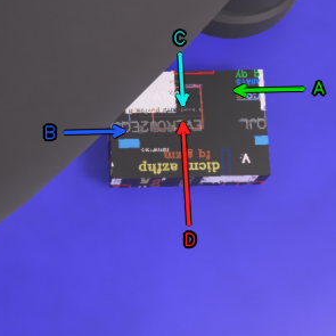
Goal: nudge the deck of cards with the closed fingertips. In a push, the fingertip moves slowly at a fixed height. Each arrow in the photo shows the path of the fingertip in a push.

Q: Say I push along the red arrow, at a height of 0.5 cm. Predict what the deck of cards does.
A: It slides along with almost no turn.
